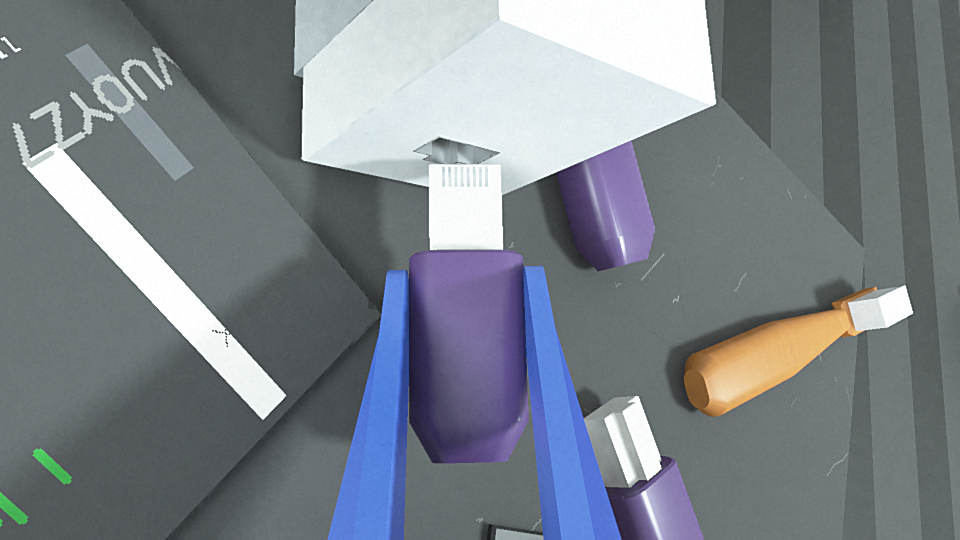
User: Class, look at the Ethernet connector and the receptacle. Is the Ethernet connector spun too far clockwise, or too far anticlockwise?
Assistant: anticlockwise

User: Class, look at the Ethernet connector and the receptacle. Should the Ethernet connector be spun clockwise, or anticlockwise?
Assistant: clockwise

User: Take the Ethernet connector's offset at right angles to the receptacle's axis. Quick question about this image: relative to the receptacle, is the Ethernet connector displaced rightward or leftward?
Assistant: It's displaced rightward.

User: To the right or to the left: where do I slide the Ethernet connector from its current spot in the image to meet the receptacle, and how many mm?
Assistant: To the left, 1.1 mm

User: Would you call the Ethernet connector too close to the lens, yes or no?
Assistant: No

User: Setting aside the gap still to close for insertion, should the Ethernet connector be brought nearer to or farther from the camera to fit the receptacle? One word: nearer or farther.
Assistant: nearer
